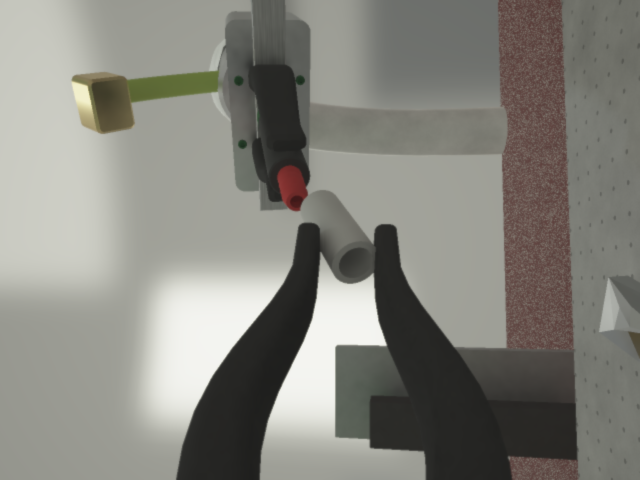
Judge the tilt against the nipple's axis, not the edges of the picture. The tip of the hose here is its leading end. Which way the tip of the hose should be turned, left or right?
It should be turned to the right.

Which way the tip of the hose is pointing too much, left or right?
It points too much to the left.

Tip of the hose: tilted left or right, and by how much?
Left by 6°

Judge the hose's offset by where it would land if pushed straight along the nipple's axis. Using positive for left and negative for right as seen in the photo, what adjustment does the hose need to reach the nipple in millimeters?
+6.6 mm

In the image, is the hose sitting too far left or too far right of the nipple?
Right

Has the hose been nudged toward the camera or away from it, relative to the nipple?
Away from it

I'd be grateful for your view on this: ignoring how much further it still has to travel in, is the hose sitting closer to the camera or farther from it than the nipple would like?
farther

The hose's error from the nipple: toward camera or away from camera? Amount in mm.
Away from camera, 2.4 mm.

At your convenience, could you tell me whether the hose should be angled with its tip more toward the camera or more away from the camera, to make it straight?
Away

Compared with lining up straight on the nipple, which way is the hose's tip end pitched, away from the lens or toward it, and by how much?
Toward the lens, 3°

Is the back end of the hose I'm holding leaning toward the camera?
No.
